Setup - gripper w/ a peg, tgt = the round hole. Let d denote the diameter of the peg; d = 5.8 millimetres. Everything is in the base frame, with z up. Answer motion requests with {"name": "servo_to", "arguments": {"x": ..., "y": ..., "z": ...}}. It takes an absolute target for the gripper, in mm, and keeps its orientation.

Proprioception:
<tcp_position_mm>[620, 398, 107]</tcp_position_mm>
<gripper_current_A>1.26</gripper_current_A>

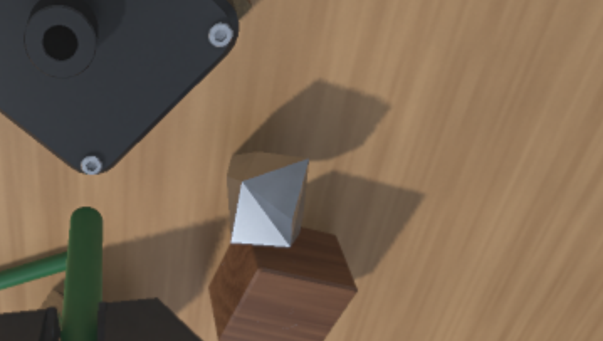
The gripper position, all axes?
[620, 398, 107]
